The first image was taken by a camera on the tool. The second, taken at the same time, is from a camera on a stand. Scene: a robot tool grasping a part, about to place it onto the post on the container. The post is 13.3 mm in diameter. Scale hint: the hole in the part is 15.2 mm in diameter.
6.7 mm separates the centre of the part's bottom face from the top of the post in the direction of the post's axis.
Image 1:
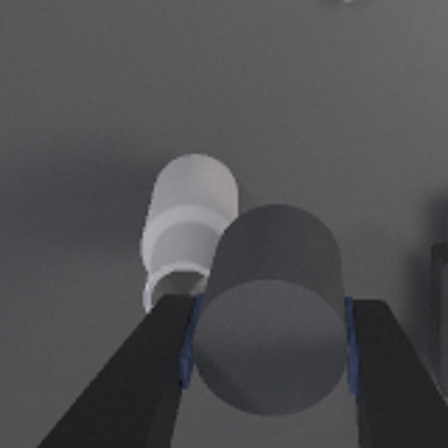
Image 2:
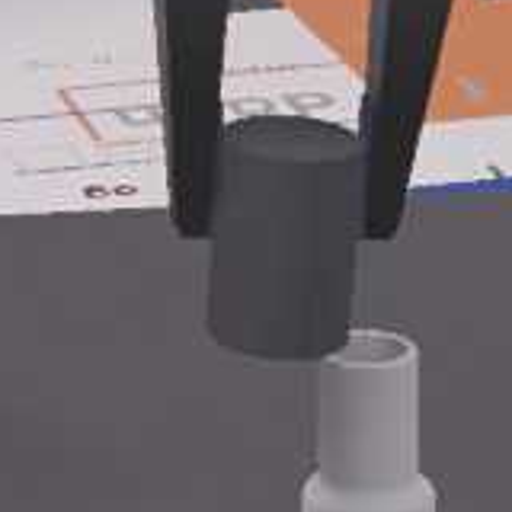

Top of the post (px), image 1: (185, 300)
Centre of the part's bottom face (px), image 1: (277, 263)
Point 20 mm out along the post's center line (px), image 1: (179, 361)
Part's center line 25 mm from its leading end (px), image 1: (271, 340)
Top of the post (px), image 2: (367, 348)
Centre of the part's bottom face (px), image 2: (276, 334)
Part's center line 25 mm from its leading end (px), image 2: (290, 156)
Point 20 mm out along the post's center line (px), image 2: (365, 208)
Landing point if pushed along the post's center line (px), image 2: (277, 381)
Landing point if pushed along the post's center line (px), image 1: (275, 246)
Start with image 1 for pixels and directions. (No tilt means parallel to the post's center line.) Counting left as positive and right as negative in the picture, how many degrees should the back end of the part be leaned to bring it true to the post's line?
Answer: -5°
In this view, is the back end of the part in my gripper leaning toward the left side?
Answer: Yes
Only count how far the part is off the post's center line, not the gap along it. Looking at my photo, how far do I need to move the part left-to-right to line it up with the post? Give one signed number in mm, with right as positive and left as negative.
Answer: -14.4 mm
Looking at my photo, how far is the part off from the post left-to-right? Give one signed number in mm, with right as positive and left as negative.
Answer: +14.4 mm
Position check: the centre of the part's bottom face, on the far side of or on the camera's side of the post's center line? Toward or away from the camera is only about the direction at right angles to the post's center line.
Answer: Camera's side
